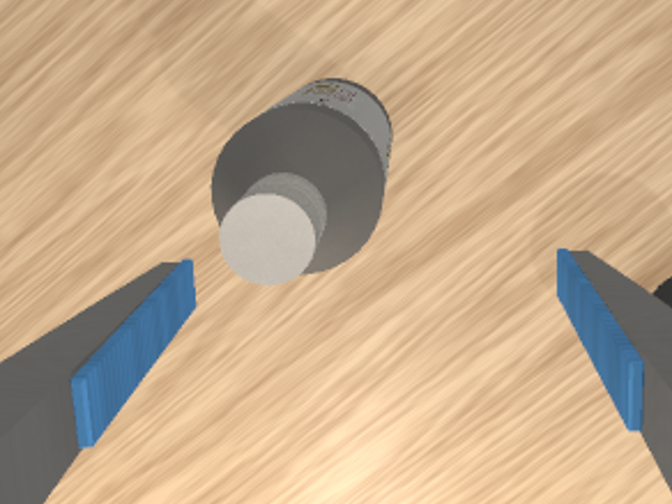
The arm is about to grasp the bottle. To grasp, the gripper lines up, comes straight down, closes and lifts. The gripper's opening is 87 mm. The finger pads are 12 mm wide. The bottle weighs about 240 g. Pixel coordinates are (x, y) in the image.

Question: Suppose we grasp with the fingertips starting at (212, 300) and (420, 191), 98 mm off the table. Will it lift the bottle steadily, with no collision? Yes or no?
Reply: No
